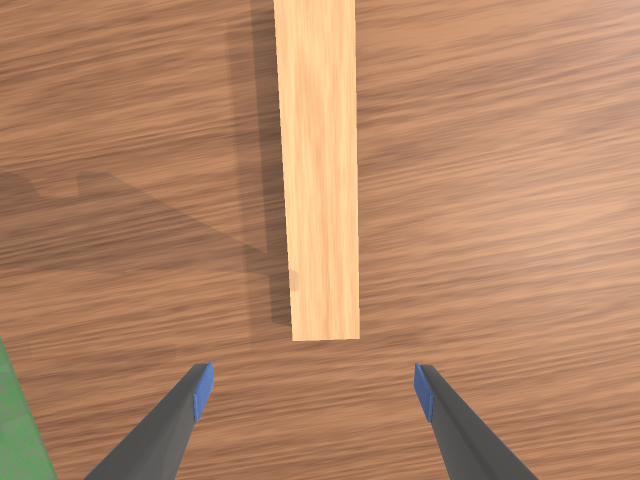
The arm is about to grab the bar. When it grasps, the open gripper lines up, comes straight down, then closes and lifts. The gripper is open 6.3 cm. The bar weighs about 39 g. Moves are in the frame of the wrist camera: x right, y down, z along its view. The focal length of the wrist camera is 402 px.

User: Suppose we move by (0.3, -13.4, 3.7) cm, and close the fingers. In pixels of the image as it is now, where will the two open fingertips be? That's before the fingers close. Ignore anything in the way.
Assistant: (243, 12) and (399, 14)

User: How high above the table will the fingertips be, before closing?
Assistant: 0.5 cm

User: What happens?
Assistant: It's held firmly, and lifts cleanly.
